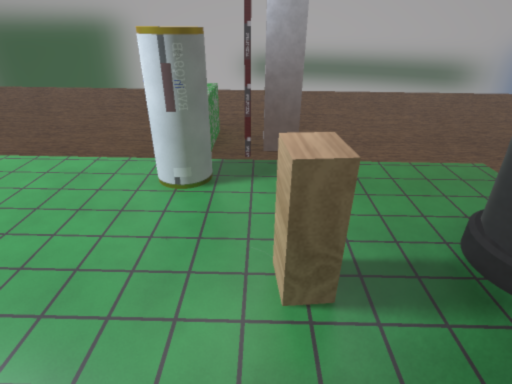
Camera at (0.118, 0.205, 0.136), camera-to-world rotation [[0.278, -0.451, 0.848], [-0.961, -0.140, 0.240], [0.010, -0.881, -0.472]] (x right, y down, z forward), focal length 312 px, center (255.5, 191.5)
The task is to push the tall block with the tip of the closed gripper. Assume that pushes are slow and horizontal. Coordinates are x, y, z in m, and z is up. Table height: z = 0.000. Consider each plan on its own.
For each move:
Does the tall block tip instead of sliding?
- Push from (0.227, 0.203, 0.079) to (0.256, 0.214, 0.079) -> Yes
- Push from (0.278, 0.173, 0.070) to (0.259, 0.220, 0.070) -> Yes
